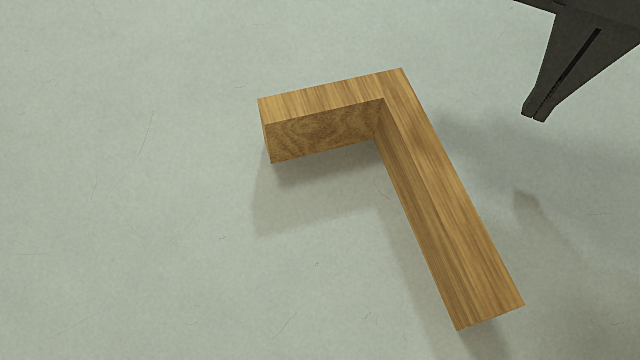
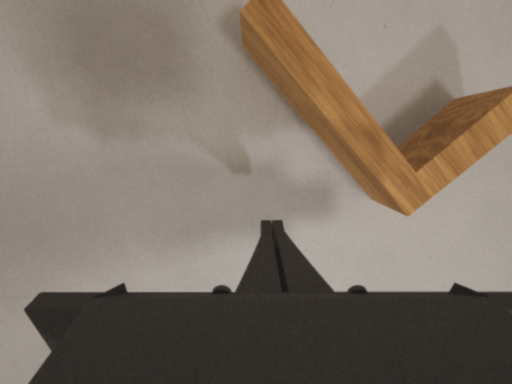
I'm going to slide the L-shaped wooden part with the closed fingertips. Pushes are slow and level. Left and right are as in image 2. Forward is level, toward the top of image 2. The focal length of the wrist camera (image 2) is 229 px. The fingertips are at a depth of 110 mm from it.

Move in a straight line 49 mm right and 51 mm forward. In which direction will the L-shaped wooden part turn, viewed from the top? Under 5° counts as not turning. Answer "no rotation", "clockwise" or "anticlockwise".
no rotation
